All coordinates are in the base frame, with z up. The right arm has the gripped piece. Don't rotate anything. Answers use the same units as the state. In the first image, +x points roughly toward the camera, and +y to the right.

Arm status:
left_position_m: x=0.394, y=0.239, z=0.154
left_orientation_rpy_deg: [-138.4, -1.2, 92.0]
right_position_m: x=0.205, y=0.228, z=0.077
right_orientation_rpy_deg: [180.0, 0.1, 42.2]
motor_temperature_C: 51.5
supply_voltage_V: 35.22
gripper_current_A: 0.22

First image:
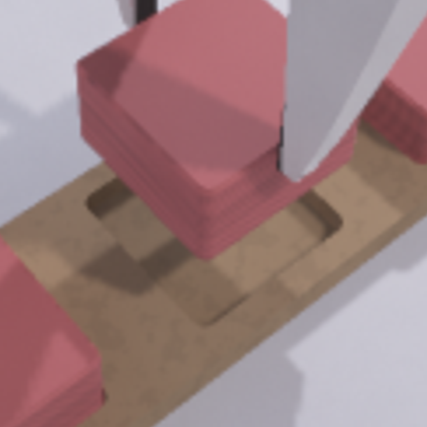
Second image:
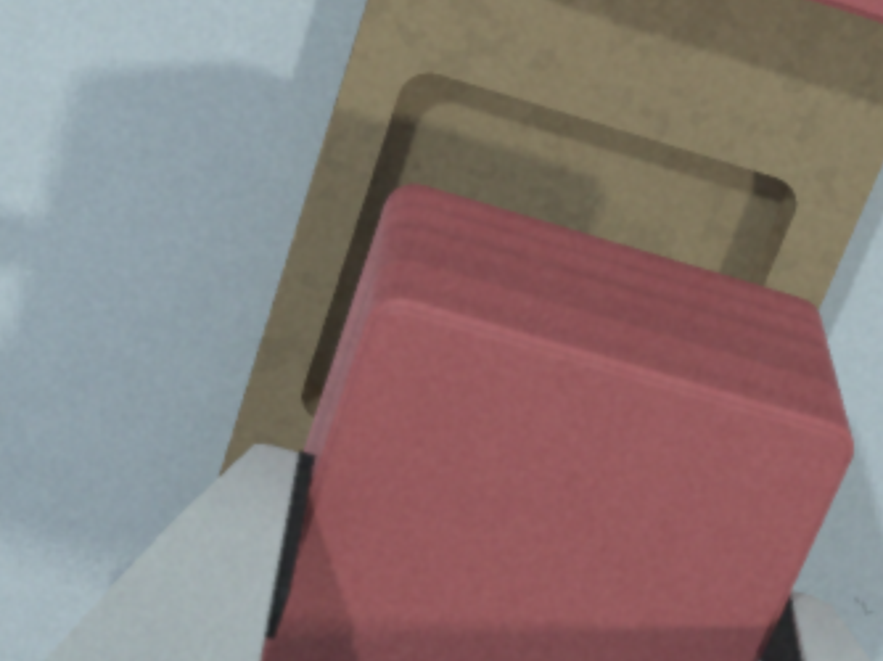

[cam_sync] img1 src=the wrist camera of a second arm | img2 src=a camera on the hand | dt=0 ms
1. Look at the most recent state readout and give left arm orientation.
[-138.4, -1.2, 92.0]
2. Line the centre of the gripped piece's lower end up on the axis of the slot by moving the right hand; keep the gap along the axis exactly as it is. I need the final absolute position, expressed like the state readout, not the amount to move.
x=0.205, y=0.228, z=0.077
